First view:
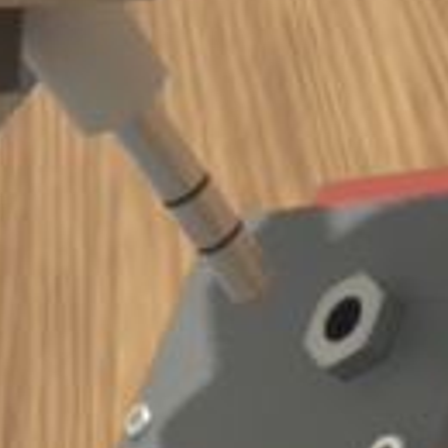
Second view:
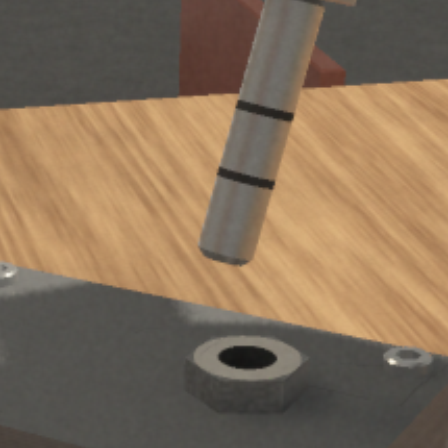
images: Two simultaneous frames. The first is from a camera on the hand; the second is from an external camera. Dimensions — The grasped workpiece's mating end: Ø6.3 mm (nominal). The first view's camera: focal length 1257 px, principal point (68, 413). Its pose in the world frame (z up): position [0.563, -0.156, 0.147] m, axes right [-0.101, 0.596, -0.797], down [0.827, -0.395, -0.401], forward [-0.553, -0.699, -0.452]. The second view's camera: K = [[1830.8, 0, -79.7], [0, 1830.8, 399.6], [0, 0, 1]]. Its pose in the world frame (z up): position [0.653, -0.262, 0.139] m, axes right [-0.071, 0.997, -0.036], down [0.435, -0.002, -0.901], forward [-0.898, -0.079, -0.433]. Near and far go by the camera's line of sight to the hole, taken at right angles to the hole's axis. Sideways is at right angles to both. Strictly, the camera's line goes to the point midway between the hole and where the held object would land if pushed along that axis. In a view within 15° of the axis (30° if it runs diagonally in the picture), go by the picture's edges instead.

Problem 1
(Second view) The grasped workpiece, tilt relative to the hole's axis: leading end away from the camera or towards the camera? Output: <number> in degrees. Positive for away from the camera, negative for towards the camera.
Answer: -15
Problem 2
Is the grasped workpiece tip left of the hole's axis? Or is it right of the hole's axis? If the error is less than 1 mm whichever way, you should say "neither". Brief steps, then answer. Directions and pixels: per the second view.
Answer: Leading end at (222, 260), hole at (247, 357)
Gap along the axis ≈ 11.9 mm
Pushed straight in, it lands at (219, 358)
Its miss has a component of 28.0 px left
Scale that way ≈ 8.9 px/mm
Offset = 28.0 / 8.9 = 3.1 mm
=> left
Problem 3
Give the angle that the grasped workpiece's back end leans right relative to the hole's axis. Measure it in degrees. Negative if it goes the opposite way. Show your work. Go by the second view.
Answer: Leading end at (222, 260)
20 mm back along its center line: (272, 83)
If it were straight, that would be at (229, 85)
The difference has a component of 43.2 px right
At about 9.43 px/mm, that's 43.2 / 9.43 = 4.6 mm
Its back end leans asin(4.6 / 20) = 13° that way, so its leading end points left
=> 13
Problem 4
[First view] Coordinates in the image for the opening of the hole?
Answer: (342, 319)
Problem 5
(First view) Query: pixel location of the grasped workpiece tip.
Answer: (256, 289)
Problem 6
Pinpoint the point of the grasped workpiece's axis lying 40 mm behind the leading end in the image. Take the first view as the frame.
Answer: (72, 28)
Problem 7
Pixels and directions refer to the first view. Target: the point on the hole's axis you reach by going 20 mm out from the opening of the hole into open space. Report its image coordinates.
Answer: (226, 246)
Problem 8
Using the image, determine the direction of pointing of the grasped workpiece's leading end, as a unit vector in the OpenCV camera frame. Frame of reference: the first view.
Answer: [0.57, 0.67, 0.47]
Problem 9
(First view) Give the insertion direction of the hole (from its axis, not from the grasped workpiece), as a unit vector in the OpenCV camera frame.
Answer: [0.80, 0.40, 0.45]
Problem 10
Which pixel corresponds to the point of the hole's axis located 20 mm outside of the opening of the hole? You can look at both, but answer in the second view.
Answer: (254, 191)
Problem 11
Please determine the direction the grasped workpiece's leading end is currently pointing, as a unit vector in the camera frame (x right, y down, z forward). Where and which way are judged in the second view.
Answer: [-0.23, 0.95, 0.22]
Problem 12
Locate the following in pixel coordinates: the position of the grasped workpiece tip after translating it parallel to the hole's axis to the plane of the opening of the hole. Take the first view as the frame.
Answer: (324, 331)
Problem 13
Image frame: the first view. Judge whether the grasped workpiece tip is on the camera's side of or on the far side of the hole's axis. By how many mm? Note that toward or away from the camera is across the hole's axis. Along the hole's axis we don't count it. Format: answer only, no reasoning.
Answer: far side, 2.0 mm
